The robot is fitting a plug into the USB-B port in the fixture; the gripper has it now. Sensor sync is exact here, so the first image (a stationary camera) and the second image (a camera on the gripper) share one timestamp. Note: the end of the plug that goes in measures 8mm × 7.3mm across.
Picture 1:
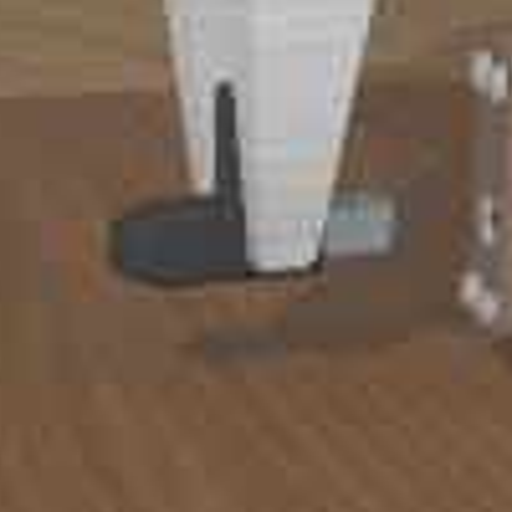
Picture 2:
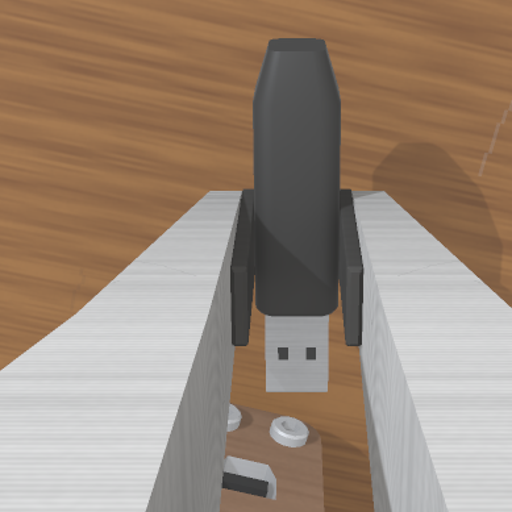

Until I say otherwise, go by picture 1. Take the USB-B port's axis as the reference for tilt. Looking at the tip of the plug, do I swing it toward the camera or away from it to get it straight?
Toward
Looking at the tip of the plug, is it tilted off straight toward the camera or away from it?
Away
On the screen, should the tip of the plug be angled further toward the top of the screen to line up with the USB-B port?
No
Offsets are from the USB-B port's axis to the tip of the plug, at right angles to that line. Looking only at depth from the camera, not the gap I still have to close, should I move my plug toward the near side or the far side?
Toward the near side.
